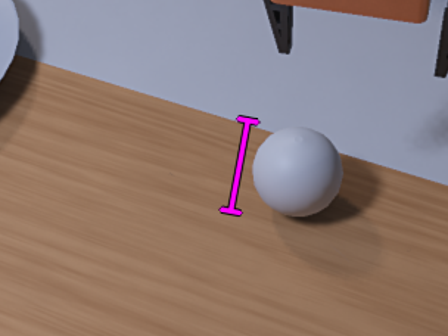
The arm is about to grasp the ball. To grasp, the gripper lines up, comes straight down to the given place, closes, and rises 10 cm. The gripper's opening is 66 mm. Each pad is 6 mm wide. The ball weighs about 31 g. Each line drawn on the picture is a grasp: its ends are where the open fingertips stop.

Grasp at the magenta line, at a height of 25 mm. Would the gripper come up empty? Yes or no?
Yes
